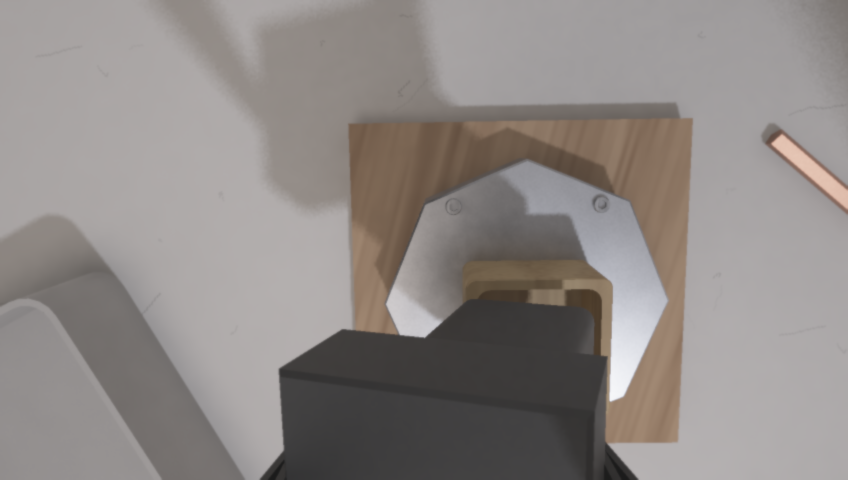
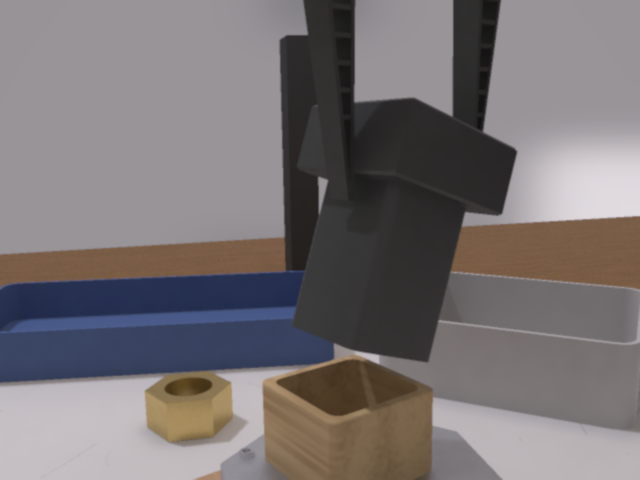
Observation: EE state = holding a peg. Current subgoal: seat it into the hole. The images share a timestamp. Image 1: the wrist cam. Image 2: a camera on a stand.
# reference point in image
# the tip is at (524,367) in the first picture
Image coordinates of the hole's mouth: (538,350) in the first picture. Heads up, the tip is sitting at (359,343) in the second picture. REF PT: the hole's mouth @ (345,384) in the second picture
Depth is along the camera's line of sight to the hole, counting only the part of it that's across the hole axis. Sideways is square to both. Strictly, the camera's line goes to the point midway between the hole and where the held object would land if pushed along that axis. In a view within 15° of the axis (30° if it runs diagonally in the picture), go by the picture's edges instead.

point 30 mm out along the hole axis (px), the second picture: (345,303)
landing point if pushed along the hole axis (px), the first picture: (518,350)
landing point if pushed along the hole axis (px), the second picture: (359,380)
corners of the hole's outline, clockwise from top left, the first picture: (476,290), (602,288), (599,408), (477,409)

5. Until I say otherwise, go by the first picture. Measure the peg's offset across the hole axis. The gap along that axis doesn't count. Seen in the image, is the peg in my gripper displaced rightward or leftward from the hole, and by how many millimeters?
Leftward, 6 mm
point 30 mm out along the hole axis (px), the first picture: (556,388)
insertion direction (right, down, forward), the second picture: [0.02, 0.98, 0.18]

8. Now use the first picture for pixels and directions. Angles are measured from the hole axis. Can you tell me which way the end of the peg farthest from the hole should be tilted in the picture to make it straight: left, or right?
Right

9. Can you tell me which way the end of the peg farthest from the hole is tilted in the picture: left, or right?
Left
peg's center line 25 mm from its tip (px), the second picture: (375,275)
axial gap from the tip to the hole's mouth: 14 mm
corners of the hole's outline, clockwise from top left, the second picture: (271,380), (354,357), (423,388), (335,418)
